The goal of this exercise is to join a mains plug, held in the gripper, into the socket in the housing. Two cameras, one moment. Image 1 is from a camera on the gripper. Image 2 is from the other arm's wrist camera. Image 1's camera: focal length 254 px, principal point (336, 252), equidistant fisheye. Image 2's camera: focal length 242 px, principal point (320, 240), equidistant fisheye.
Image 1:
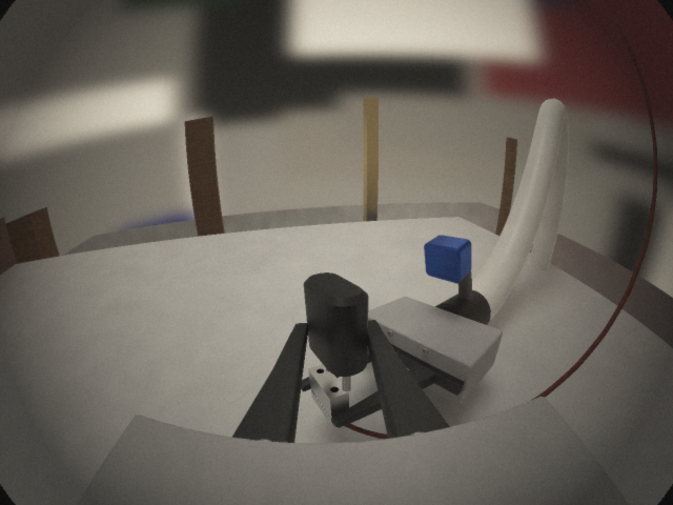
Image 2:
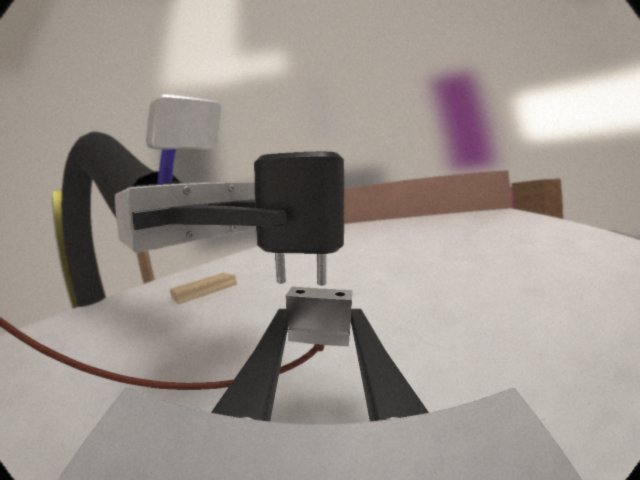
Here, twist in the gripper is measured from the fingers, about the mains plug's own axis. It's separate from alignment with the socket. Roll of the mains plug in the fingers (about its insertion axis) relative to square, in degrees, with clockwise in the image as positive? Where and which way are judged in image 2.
-27°
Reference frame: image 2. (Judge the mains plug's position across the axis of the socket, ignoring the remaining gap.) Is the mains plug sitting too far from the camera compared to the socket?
No
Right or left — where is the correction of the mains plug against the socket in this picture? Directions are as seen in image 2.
Right
